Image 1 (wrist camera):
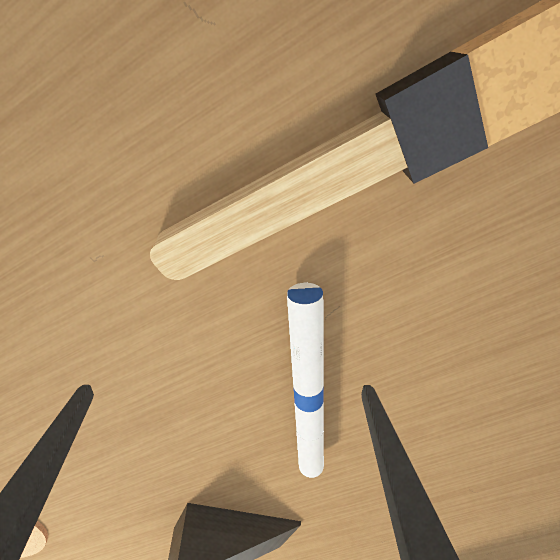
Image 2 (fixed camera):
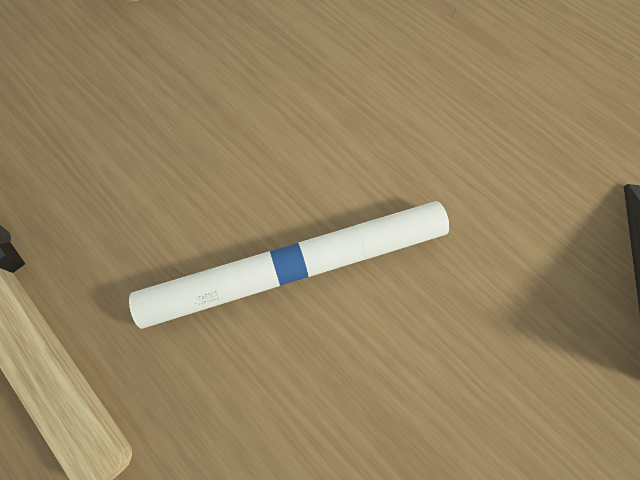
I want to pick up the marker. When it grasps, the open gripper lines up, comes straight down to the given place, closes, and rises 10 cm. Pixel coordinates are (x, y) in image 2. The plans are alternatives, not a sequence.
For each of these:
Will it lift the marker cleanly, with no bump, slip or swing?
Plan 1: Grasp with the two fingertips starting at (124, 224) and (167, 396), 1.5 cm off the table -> No.
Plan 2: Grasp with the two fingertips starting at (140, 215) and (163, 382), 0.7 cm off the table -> Yes.
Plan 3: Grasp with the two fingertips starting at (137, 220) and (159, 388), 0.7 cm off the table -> Yes.
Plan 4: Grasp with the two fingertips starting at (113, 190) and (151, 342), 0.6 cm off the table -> No.
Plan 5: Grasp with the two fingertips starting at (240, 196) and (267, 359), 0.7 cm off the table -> Yes.
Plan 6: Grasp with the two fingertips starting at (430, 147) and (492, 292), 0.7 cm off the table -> No.
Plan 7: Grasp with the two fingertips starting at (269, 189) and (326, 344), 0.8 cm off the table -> Yes.
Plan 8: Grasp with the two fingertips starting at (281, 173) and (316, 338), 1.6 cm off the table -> No.
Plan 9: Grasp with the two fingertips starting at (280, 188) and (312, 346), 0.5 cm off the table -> Yes.
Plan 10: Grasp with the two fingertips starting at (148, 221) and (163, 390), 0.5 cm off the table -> Yes.
